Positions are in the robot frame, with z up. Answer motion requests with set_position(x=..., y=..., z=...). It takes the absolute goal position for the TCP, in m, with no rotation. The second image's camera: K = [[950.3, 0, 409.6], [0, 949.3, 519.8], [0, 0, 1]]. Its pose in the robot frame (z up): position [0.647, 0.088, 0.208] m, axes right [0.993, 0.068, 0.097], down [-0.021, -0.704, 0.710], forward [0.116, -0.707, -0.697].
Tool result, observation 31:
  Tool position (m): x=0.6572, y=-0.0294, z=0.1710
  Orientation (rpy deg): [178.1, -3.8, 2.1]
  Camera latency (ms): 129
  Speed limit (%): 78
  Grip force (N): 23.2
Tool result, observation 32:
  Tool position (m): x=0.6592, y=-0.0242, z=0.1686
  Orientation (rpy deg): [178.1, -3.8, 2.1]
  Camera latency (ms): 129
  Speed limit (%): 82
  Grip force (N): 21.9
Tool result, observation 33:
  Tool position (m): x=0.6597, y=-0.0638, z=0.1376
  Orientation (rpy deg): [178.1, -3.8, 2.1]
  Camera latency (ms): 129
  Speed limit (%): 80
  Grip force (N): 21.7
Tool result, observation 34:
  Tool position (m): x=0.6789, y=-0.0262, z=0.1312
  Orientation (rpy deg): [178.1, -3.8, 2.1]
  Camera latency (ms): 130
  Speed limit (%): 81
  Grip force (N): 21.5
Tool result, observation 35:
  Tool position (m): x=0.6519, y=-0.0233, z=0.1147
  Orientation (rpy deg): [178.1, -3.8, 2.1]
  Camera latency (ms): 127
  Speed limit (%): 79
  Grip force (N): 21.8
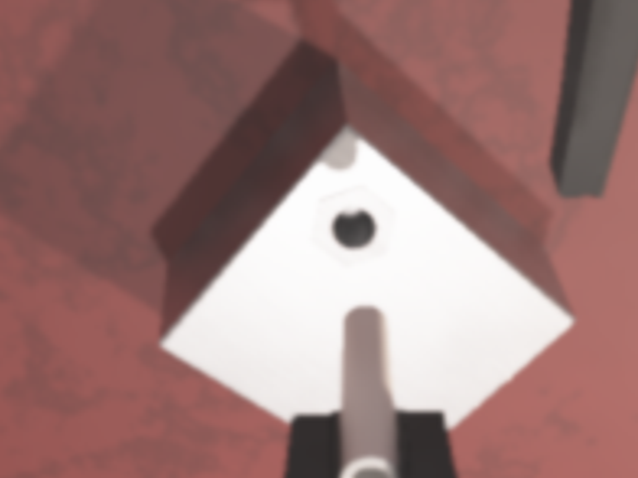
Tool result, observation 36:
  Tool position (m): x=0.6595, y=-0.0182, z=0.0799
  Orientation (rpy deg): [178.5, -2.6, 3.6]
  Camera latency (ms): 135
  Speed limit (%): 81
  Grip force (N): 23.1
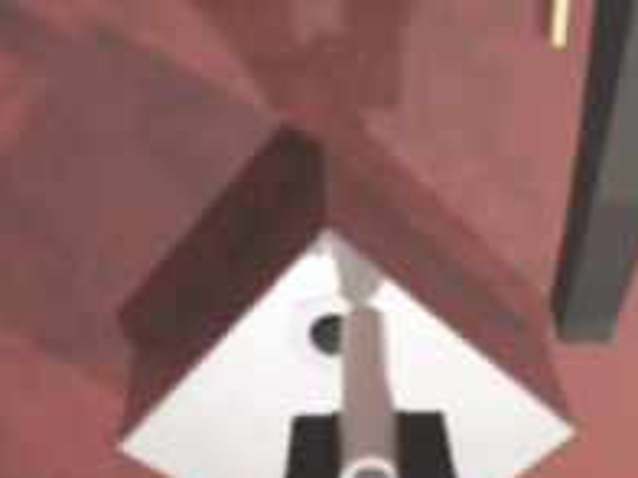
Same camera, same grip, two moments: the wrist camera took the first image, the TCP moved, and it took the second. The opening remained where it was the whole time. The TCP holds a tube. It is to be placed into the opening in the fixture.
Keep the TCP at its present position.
set_position(x=0.6595, y=-0.0182, z=0.0799)
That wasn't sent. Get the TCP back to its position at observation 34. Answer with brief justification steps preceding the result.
Now at x=0.6595, y=-0.0182, z=0.0799
Move by x=0.0194, y=-0.0080, z=0.0513
x: 0.6595 + 0.0194 = 0.6789
y: -0.0182 - 0.0080 = -0.0262
z: 0.0799 + 0.0513 = 0.1312
Final answer: set_position(x=0.6789, y=-0.0262, z=0.1312)
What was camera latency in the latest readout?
135 ms
